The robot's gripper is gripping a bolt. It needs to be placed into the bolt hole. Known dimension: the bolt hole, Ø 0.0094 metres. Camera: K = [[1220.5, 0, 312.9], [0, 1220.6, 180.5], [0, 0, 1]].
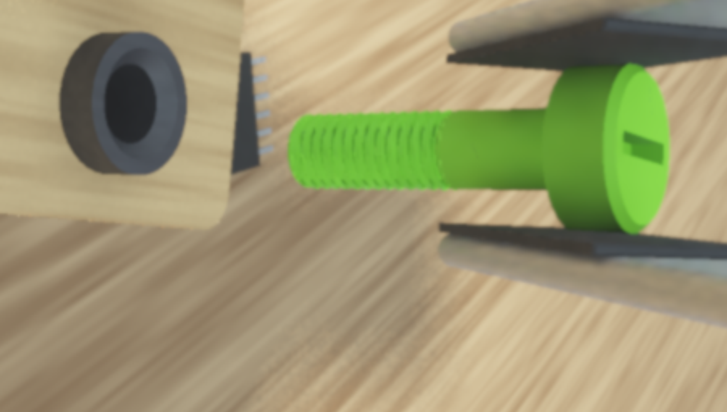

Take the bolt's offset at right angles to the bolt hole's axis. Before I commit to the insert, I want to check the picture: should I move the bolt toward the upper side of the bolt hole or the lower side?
Move it toward the upper side in the picture.
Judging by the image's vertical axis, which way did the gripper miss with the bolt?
Down
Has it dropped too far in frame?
Yes
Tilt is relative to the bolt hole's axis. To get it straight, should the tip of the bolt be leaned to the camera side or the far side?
Lean it 2° to the camera side.
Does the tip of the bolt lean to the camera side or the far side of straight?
It leans to the far side, by 2°.
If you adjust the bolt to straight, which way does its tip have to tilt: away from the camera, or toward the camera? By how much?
Toward the camera, 2 degrees
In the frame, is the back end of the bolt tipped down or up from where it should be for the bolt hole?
up
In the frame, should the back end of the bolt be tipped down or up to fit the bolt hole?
down
